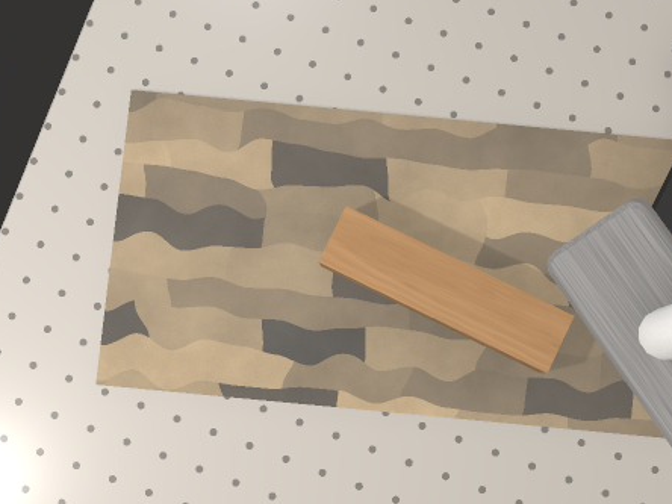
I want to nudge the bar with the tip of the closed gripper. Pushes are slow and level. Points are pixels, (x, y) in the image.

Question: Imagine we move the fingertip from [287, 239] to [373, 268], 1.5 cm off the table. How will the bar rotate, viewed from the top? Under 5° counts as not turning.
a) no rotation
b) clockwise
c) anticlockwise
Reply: a
